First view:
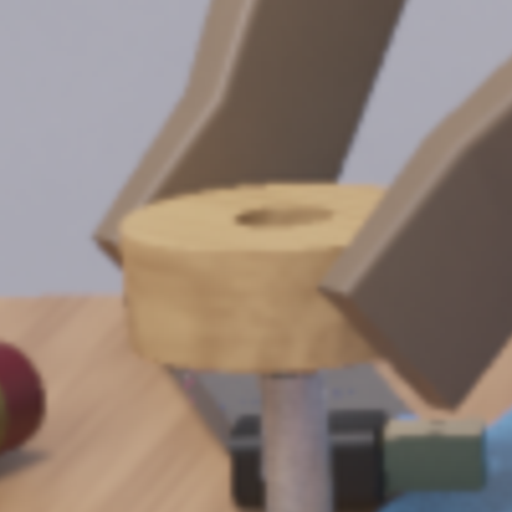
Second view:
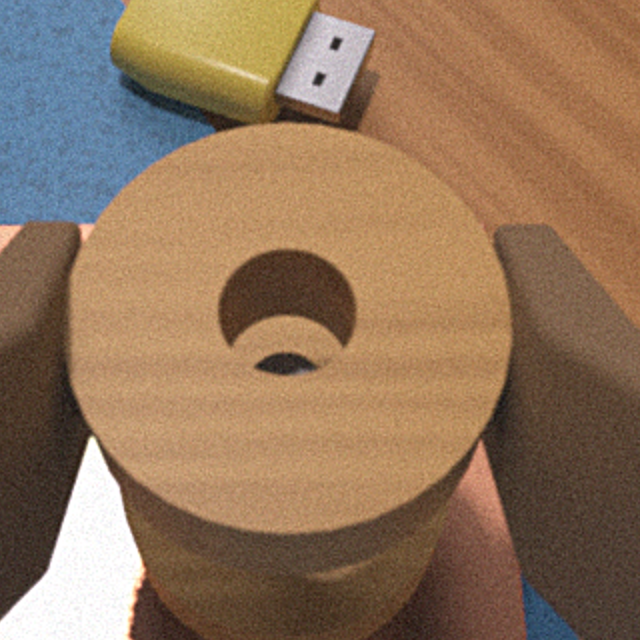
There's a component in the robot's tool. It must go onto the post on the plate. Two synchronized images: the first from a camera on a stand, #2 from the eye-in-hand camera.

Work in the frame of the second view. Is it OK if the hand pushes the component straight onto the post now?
Yes. It's lined up and straight, so push it straight on.
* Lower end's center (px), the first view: [290, 335]
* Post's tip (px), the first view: [292, 370]
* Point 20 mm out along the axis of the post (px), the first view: [281, 186]
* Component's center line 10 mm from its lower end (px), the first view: [284, 243]
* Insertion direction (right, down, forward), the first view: [0.04, 0.98, 0.21]
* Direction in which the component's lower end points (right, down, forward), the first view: [0.04, 0.98, 0.21]
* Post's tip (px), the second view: [285, 388]
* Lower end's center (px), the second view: [286, 373]
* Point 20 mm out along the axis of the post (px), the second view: [285, 290]
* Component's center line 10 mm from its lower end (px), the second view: [287, 325]
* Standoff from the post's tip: 4 mm
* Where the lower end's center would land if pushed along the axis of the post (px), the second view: [286, 389]
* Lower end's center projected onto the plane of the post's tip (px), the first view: [292, 370]
